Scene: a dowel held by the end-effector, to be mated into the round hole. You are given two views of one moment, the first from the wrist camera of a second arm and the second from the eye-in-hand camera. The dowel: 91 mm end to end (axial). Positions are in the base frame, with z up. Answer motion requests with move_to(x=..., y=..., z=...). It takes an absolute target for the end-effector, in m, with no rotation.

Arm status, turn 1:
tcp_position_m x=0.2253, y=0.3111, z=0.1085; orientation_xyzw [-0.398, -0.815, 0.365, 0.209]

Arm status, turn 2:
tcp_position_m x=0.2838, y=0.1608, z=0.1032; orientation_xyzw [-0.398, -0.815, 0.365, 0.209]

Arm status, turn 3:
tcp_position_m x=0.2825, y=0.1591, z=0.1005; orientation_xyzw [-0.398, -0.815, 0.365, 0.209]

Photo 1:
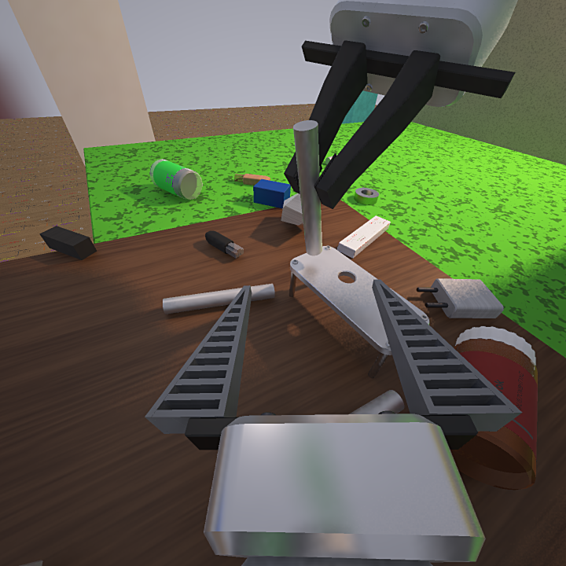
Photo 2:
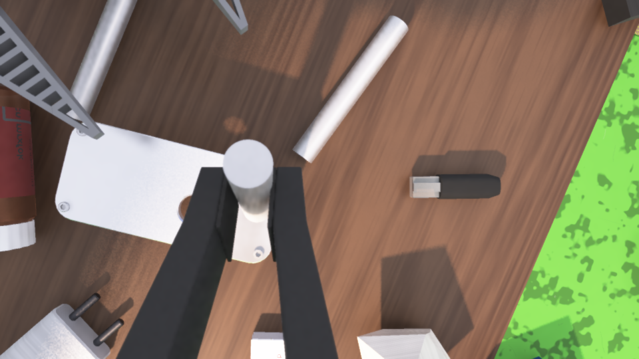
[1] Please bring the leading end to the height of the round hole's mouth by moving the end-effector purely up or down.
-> move_to(x=0.2825, y=0.1591, z=0.0900)
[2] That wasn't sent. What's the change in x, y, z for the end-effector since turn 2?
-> x=-0.0013, y=-0.0017, z=-0.0027
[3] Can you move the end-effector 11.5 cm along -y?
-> move_to(x=0.2825, y=0.0441, z=0.1005)
